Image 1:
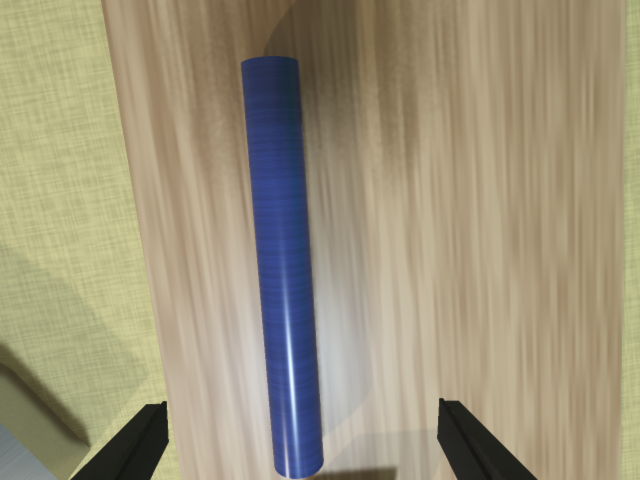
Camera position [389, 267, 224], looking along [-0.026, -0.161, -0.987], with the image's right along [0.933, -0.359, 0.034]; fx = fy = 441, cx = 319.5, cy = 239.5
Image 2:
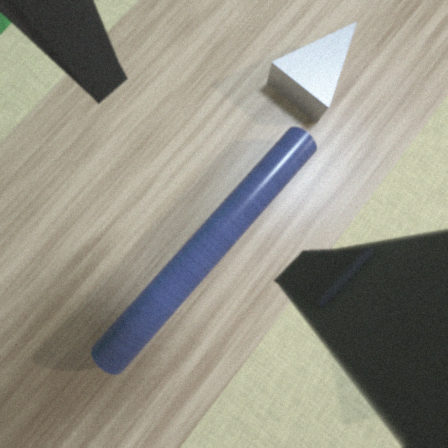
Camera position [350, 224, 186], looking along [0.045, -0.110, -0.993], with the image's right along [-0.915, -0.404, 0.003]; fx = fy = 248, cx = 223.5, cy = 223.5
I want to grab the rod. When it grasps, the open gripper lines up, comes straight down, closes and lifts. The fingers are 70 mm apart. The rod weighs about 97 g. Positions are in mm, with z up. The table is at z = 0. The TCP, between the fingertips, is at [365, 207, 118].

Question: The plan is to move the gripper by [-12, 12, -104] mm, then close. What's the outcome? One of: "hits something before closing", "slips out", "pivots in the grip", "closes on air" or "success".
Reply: success

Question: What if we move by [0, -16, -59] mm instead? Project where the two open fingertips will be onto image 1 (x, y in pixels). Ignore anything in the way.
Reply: [230, 372] and [407, 371]

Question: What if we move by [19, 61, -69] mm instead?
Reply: [201, 169] and [381, 171]

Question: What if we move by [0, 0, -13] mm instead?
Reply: [182, 395] and [424, 392]

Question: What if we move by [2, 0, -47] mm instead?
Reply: [212, 346] and [404, 344]
